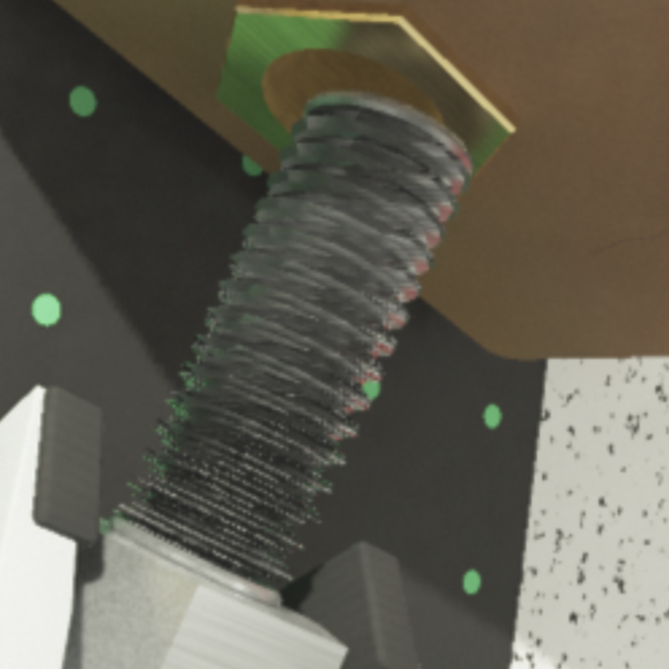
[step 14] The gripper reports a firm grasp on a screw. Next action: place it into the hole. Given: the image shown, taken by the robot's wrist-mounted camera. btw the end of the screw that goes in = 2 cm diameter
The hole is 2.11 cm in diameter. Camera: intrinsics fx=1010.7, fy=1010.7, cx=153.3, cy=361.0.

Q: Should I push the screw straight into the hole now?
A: Not yet. Swing the screw's rear end 8° toward the camera, pivoting on its tip. Move the screw 0.47 cm left and 0.09 cm away from the camera. Then guide it straight in.
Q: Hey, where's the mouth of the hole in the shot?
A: (351, 114)
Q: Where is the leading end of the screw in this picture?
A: (388, 137)
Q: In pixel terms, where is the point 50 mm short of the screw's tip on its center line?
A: (192, 564)
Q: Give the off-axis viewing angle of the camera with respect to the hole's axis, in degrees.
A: 58°
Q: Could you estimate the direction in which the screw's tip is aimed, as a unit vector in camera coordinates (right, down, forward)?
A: [0.43, -0.90, 0.11]
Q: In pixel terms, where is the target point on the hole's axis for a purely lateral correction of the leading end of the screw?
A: (346, 124)
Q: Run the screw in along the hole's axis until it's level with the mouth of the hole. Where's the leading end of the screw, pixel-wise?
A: (393, 126)
